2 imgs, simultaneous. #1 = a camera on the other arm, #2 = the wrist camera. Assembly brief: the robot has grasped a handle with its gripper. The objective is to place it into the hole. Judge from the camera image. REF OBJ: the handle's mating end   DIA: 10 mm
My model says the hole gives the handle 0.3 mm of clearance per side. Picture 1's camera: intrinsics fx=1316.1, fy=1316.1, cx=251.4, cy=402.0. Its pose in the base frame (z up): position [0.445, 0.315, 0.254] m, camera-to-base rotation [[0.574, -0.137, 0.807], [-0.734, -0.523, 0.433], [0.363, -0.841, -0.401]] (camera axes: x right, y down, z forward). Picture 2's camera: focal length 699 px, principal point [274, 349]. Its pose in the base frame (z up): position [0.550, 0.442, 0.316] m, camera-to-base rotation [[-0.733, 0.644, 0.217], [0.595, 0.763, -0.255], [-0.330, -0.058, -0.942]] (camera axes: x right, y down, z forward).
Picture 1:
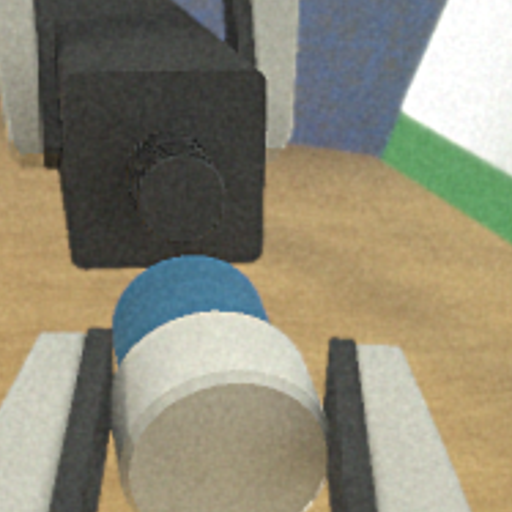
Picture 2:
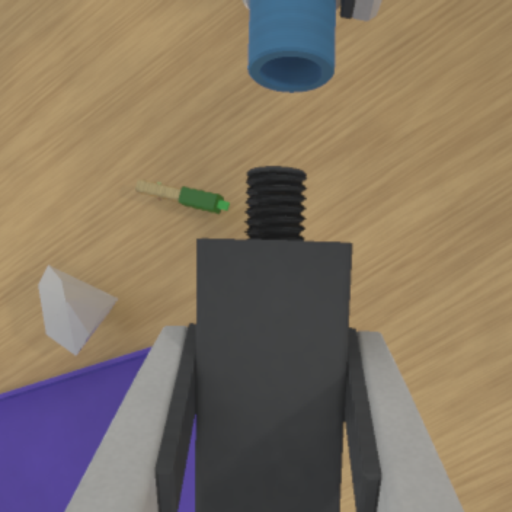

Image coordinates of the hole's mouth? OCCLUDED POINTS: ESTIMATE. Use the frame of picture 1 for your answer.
[187, 322]
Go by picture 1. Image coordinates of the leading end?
[182, 200]
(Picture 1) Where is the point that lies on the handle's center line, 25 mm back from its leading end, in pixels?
[154, 145]
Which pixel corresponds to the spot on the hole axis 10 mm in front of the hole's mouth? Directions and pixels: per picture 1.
[174, 274]
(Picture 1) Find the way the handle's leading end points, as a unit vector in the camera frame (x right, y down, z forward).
[0.19, 0.41, -0.89]
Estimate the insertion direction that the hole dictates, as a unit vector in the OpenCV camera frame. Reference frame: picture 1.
[0.18, 0.54, -0.82]
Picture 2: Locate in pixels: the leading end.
[276, 172]
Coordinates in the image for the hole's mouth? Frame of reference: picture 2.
[291, 73]
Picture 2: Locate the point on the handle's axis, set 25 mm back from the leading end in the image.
[272, 329]
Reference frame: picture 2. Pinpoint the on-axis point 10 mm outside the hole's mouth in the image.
[289, 130]
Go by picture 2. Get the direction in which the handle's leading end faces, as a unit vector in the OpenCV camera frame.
[0.03, -1.00, -0.04]
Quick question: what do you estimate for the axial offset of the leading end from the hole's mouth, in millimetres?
18.9
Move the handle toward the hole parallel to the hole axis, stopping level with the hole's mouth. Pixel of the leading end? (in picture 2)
[279, 59]
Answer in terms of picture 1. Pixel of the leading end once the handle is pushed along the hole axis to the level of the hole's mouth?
[209, 283]
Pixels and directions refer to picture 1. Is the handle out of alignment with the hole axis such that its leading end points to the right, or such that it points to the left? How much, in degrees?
2.4 degrees right
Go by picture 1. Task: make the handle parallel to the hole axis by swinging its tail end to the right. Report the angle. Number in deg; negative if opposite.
2.4
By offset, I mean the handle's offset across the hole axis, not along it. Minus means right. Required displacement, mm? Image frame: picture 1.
3.1 mm
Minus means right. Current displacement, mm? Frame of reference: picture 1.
-3.1 mm
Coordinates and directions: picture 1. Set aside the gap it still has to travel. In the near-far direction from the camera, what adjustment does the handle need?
Move it farther from the camera.
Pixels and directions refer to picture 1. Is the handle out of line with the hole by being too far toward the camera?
Yes
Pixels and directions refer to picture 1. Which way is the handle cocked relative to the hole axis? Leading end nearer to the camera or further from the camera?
nearer
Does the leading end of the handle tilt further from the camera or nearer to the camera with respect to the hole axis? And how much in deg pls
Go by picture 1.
8.2 degrees nearer
